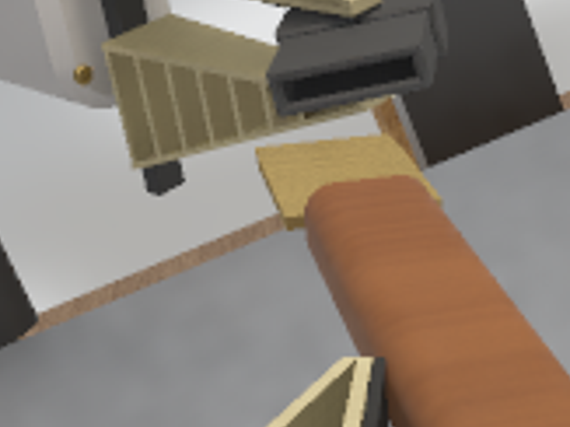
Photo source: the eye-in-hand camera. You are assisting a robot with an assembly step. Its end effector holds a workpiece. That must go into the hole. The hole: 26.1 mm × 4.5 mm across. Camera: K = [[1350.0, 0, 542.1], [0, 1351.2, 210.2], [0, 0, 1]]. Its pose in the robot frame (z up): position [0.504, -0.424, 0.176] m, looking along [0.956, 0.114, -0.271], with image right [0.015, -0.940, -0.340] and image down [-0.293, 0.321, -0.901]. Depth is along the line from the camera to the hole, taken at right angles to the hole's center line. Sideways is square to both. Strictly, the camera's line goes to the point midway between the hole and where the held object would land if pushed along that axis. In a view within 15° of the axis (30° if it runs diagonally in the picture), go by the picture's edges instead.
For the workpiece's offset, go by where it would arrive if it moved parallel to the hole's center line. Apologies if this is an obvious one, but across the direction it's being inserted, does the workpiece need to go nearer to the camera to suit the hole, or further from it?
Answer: nearer
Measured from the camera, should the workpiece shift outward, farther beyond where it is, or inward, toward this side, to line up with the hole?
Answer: Inward
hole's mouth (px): [348, 81]
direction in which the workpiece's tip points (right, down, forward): [-0.32, -0.34, 0.88]
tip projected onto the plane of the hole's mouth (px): [340, 86]
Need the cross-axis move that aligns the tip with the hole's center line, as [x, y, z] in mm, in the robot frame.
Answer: [0.0, -2.0, 0.4]
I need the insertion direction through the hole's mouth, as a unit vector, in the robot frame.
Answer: [0.99, 0.00, 0.13]
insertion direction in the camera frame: [-0.03, -0.41, 0.91]
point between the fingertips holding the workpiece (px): [498, 390]
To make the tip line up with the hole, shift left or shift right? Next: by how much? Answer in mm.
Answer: 1.3 mm right
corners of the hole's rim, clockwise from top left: [280, 83], [411, 57], [417, 79], [286, 105]
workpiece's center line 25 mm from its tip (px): [350, 190]
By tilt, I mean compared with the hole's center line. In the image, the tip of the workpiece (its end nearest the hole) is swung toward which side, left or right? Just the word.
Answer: left
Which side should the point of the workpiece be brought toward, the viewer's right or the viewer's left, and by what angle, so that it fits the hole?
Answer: The viewer's right, 15°
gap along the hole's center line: 30.2 mm
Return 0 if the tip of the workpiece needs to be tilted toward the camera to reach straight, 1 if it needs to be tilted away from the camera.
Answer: 0
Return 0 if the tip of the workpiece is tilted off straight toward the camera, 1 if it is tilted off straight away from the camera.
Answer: 1
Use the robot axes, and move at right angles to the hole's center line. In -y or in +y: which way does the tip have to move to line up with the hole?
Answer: -y
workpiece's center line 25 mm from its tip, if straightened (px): [302, 201]
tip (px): [321, 143]
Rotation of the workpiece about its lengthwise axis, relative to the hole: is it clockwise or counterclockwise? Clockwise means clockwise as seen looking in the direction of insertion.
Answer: clockwise
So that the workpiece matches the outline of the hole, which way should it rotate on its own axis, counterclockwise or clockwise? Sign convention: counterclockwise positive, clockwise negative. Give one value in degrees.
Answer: 12
